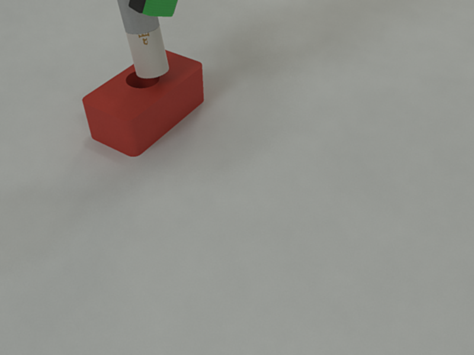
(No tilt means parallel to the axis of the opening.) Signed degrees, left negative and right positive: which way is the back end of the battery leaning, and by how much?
-6°
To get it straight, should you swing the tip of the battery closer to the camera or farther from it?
farther
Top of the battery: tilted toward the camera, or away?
Away
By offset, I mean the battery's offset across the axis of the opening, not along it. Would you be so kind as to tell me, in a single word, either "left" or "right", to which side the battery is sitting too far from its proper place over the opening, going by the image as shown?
right
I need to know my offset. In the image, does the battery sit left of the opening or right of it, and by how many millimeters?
Right of it, 6.2 mm
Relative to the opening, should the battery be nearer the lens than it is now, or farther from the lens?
Farther
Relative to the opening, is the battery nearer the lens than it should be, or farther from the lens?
Nearer
